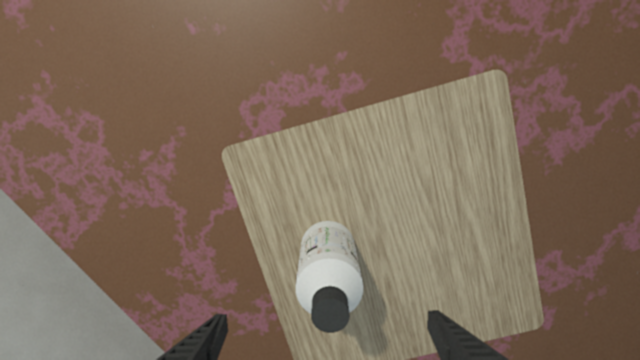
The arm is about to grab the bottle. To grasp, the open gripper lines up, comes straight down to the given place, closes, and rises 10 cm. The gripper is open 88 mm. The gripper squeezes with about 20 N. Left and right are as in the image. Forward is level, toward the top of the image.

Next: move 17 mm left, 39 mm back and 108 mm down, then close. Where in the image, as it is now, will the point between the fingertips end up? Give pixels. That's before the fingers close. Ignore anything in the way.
(302, 276)

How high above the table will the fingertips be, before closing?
99 mm

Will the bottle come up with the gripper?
No

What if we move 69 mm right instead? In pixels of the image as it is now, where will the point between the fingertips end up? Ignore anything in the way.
(482, 321)

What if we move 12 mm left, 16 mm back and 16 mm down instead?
(302, 328)

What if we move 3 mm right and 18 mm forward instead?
(335, 283)

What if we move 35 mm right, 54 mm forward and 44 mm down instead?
(394, 178)

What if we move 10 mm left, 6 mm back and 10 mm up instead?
(303, 346)

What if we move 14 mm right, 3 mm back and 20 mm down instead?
(353, 300)

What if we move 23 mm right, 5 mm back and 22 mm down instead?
(371, 302)
